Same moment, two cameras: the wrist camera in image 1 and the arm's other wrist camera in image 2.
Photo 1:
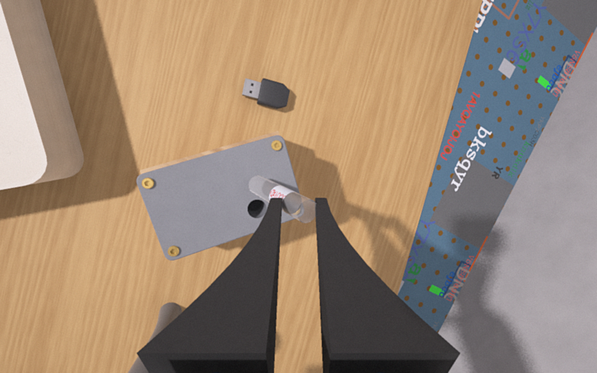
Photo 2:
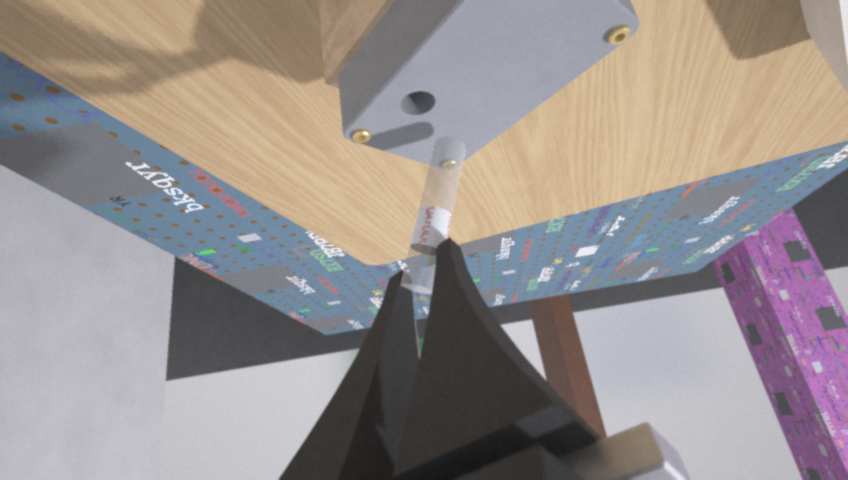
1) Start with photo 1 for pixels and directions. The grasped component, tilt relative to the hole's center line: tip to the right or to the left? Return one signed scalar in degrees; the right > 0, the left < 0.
-20
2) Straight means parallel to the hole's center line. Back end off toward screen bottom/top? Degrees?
Toward screen bottom, 8°
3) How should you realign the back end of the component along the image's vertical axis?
Tilt it up
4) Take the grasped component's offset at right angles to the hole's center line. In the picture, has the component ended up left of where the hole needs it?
Yes
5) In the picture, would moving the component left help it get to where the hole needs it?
No
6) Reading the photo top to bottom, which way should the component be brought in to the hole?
Toward the bottom
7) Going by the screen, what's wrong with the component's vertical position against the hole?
It's high
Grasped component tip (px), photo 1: [256, 184]
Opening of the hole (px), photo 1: [257, 208]
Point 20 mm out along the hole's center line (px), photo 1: [261, 216]
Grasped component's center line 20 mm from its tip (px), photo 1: [274, 193]
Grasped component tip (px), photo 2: [450, 144]
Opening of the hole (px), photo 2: [418, 103]
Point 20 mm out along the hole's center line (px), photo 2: [427, 158]
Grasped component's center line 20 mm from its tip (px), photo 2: [438, 199]
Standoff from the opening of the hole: 8.2 mm
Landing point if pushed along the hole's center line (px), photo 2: [446, 123]
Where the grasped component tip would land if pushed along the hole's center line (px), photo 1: [255, 182]
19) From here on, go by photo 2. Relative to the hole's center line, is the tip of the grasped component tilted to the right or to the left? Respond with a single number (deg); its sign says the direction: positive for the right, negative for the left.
21
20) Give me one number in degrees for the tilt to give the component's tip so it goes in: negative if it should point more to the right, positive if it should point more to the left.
+21°
